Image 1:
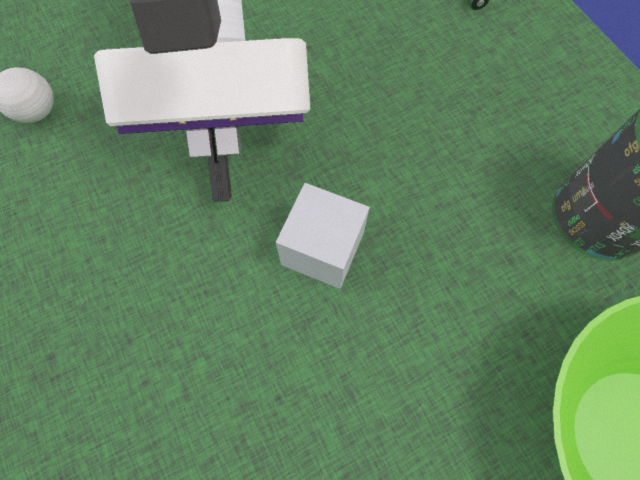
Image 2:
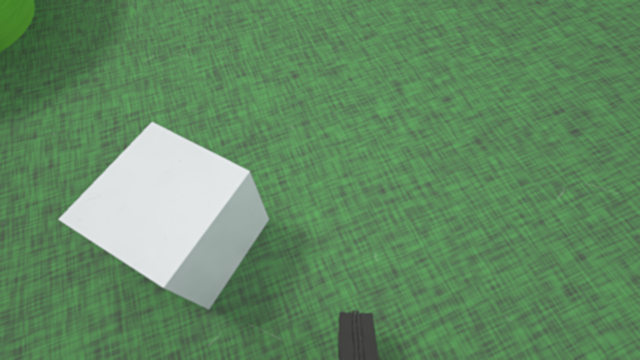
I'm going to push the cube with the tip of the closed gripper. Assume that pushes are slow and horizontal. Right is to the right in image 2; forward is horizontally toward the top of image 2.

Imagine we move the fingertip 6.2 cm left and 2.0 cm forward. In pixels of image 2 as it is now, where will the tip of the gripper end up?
(200, 272)

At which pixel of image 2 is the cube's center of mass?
(181, 219)

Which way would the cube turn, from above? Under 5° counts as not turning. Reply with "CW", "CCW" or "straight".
CW

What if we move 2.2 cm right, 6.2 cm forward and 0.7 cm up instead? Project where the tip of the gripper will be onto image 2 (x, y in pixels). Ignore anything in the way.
(399, 172)

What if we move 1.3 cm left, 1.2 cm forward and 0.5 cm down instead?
(320, 293)

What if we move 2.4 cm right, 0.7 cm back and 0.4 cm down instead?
(418, 345)
